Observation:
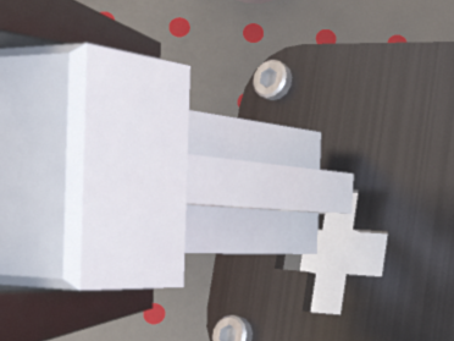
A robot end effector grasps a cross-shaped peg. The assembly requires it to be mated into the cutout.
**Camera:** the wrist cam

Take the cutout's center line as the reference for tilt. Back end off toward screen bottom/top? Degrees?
Toward screen bottom, 10.6°

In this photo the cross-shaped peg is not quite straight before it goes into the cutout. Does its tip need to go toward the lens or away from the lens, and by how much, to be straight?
Away from the lens, 1.7°

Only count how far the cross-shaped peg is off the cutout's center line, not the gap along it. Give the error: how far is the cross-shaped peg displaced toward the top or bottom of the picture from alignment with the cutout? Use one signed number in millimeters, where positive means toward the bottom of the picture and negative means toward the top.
-6.2 mm

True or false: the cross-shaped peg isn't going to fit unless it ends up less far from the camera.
True

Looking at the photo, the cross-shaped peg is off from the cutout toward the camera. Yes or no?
No
